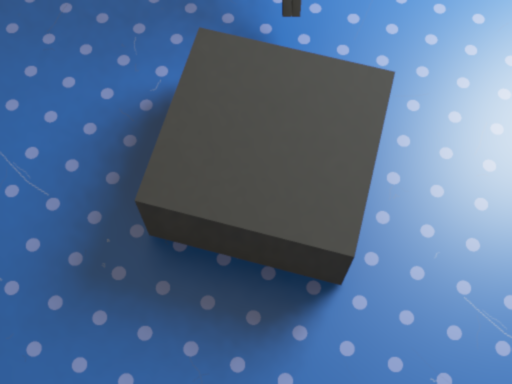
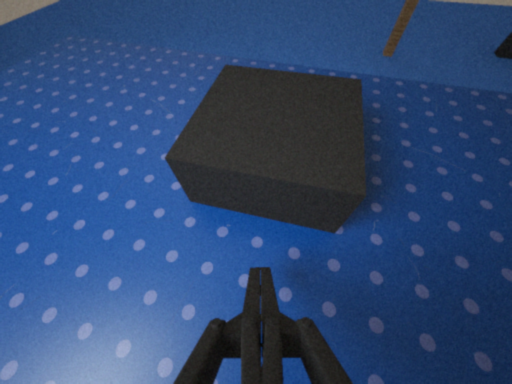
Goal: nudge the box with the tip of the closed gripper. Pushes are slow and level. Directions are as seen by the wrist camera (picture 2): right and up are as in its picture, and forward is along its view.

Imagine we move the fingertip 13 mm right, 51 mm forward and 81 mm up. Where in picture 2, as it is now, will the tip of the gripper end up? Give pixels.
[272, 171]

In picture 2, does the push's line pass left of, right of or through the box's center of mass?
Through it

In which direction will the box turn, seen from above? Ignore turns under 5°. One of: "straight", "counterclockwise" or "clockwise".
straight

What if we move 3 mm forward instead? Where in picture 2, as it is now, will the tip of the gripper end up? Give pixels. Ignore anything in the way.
[260, 273]

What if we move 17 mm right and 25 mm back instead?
[289, 291]

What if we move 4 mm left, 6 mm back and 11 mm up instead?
[254, 263]

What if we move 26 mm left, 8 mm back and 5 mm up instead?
[222, 273]

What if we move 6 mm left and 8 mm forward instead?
[252, 270]

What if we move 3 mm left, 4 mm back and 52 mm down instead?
[255, 349]

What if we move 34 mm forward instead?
[259, 259]
